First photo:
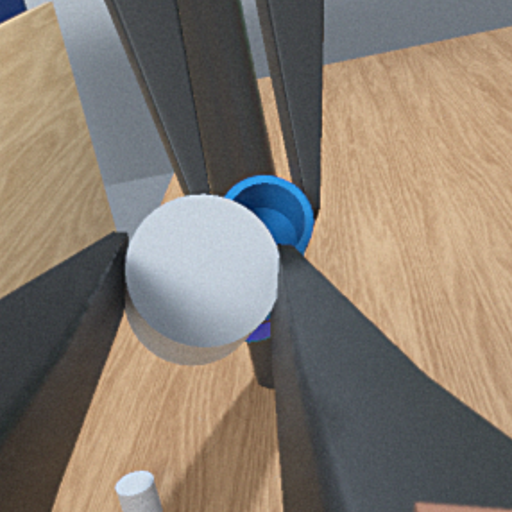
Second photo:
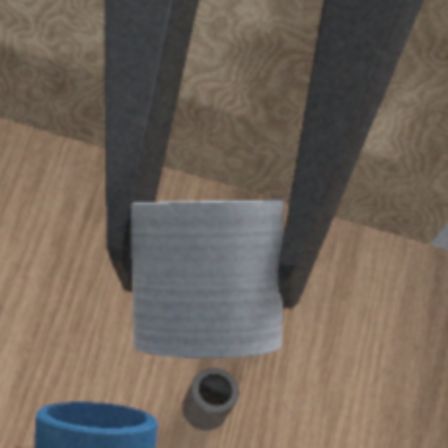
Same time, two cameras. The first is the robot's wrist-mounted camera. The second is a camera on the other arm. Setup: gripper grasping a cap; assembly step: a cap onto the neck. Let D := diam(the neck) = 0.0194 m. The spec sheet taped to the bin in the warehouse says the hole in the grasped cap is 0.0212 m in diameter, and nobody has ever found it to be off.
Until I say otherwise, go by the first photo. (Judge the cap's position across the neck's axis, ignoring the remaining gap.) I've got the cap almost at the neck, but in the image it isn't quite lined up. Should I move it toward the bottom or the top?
top

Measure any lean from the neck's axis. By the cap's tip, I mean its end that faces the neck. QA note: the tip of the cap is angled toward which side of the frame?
Left

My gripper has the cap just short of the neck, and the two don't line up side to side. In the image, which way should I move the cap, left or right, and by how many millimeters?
Right, 14.6 mm

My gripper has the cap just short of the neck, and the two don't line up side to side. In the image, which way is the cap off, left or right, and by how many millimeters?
Left, 14.6 mm

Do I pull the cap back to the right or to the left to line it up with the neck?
right
